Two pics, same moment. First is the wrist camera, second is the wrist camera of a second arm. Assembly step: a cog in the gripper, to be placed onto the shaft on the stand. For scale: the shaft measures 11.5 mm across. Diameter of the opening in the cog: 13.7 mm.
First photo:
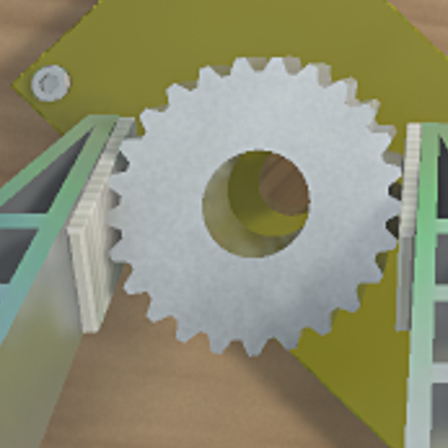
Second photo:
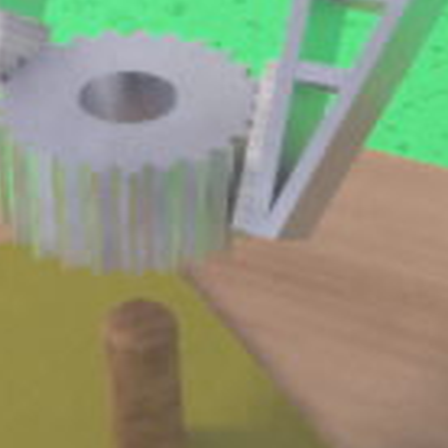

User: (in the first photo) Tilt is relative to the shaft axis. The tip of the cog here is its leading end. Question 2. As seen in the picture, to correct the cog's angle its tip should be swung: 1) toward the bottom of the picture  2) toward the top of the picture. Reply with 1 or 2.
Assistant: 1
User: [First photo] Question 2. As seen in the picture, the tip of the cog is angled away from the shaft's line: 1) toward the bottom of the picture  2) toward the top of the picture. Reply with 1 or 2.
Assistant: 2
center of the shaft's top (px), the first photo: (293, 180)
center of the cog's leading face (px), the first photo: (276, 187)
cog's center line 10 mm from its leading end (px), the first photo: (264, 197)
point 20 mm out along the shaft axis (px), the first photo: (278, 188)
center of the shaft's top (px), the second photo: (138, 317)
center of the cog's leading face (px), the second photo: (129, 198)
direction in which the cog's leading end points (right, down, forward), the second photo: [0.00, 0.74, 0.68]
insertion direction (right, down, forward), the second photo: [0.05, 0.70, 0.71]
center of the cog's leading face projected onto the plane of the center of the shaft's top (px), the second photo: (139, 318)
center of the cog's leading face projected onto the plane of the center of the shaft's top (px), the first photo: (292, 179)
